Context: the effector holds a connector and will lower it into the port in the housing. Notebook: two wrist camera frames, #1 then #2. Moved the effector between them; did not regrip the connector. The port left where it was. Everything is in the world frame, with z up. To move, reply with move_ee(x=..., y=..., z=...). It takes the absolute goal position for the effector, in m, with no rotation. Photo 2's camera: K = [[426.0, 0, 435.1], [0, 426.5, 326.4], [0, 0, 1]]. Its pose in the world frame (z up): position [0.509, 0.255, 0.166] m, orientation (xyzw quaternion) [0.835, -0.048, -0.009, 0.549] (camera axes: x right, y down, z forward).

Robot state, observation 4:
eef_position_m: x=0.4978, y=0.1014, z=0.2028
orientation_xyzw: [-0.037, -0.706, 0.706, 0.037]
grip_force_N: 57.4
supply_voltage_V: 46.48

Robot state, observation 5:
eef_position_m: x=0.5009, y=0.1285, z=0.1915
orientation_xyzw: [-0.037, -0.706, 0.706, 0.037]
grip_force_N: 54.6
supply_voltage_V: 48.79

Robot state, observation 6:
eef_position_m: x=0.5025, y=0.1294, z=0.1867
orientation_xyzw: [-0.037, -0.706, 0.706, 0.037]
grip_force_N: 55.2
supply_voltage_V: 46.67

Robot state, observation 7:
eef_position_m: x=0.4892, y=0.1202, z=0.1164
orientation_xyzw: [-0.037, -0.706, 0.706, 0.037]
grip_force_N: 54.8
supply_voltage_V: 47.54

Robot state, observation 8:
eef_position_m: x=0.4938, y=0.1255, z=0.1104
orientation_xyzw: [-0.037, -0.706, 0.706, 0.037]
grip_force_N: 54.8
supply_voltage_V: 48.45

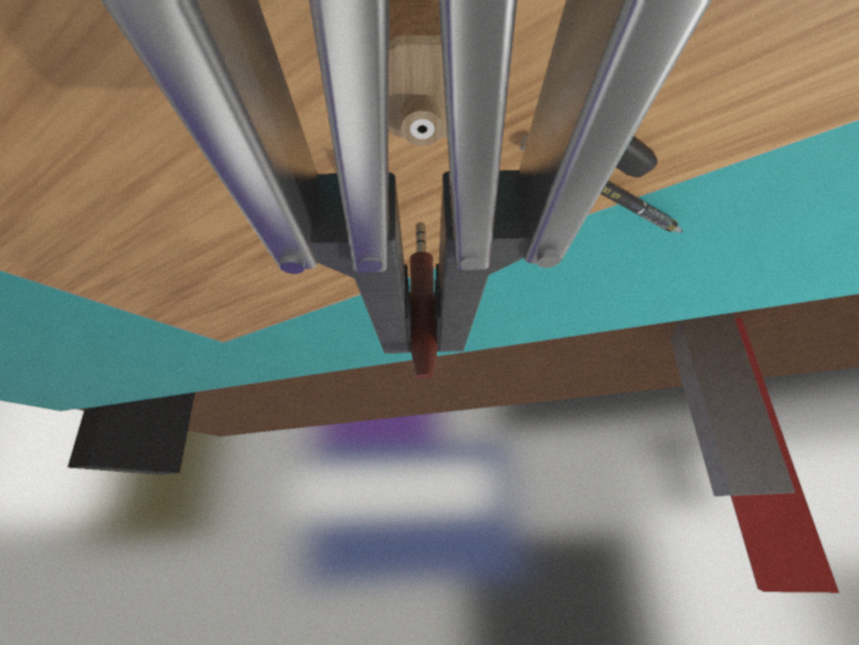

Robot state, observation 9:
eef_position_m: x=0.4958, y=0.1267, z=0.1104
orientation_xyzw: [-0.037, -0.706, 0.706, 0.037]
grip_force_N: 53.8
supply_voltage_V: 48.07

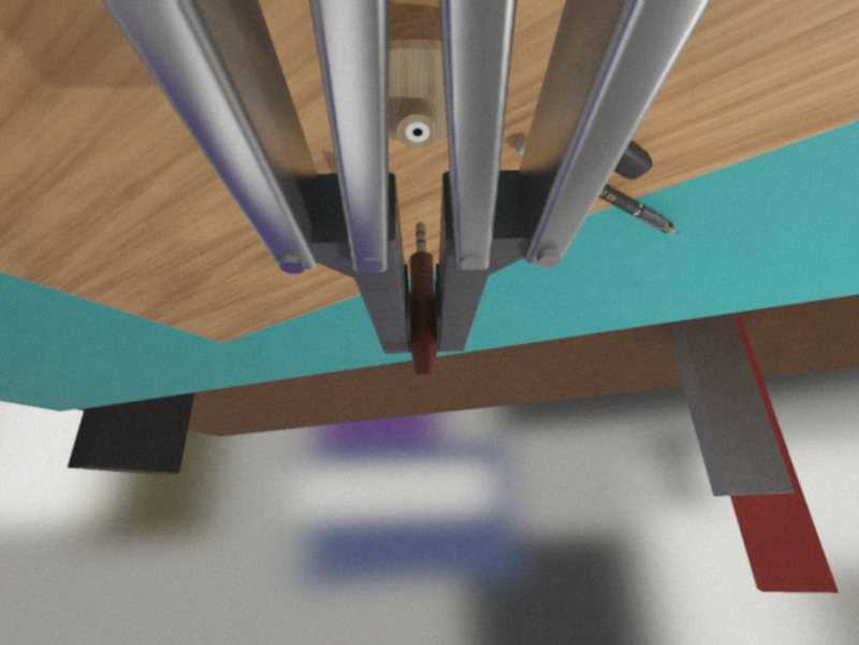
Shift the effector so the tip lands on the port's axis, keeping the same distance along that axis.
move_ee(x=0.4958, y=0.1267, z=0.1104)
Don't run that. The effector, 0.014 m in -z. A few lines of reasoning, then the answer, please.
Now at x=0.4958, y=0.1267, z=0.1104
Move by x=0.0000, y=0.0000, z=-0.0140
x: 0.4958 + 0.0000 = 0.4958
y: 0.1267 + 0.0000 = 0.1267
z: 0.1104 - 0.0140 = 0.0964
Final answer: move_ee(x=0.4958, y=0.1267, z=0.0964)
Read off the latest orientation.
[-0.037, -0.706, 0.706, 0.037]
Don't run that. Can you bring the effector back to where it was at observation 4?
move_ee(x=0.4978, y=0.1014, z=0.2028)
